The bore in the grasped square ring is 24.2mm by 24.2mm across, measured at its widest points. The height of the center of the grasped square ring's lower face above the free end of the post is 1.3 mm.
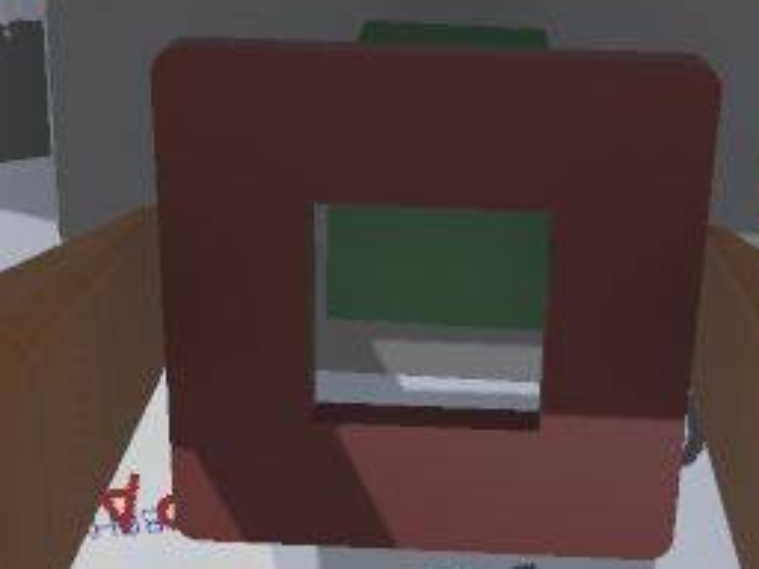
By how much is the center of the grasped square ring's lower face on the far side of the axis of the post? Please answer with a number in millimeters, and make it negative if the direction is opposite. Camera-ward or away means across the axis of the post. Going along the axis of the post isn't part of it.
+8.6
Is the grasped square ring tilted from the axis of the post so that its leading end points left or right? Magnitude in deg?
0°
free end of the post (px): (439, 221)
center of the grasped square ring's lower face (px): (429, 302)
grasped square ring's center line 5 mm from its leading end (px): (427, 320)
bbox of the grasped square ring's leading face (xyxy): [160, 34, 717, 537]
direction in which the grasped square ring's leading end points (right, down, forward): [0.04, -0.40, 0.92]
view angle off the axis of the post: 19°
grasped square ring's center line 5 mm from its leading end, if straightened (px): (427, 320)
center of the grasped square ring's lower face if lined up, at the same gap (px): (439, 225)
